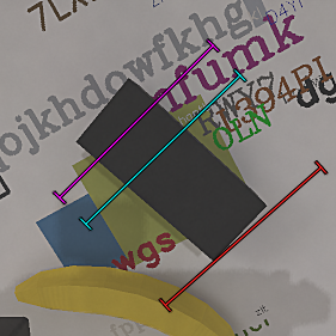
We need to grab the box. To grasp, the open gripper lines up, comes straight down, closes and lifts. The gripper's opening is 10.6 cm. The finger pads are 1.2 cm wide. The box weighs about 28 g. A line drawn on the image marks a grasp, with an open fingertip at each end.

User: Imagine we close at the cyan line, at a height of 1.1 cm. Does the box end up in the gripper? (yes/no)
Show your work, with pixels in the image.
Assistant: Open fingertips: (85, 223) and (240, 75)
Way in: clear.
The fingers overlap it by 2.8 cm from their tips.
Width at the pads: 3.5 cm
Once gripped, the pads press on it about 5° from head-on.
Weight: about 28 g
Center of mass: (174, 169), 1.1 cm horizontally from the middle of where it's gripped
The pads can hold that.
Answer: yes
